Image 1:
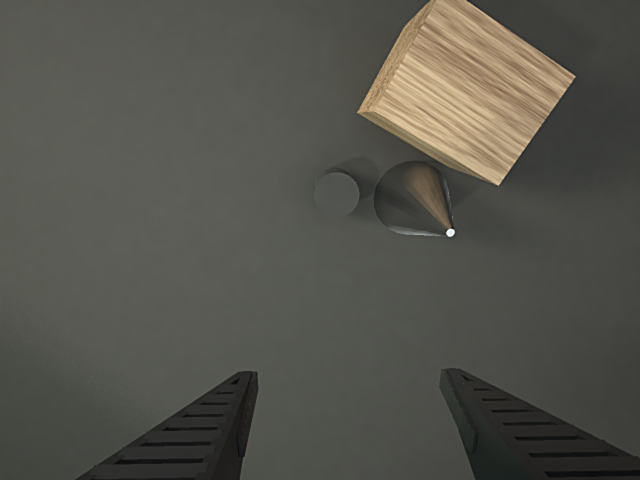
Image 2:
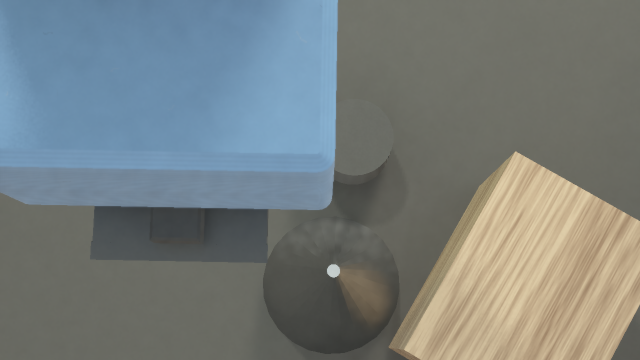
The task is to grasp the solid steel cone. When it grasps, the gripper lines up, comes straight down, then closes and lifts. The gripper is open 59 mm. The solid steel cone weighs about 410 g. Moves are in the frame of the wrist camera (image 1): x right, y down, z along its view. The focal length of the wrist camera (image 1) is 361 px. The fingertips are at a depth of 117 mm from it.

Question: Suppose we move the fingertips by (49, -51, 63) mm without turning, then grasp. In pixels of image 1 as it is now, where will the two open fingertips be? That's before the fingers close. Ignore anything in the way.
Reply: (378, 229) and (496, 227)

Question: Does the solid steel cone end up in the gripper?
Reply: Yes.

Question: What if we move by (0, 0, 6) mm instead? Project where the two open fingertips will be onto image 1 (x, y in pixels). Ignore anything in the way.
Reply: (261, 373) and (433, 370)

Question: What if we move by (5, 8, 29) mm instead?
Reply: (282, 373) and (429, 371)

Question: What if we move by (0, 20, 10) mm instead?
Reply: (263, 426) and (430, 423)

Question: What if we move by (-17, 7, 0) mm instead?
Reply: (206, 400) and (388, 397)

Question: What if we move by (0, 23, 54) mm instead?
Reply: (277, 385) and (402, 383)

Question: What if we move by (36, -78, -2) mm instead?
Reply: (370, 139) and (554, 137)

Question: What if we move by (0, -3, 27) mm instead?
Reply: (269, 347) and (417, 345)

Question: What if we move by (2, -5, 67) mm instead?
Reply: (283, 320) and (399, 318)
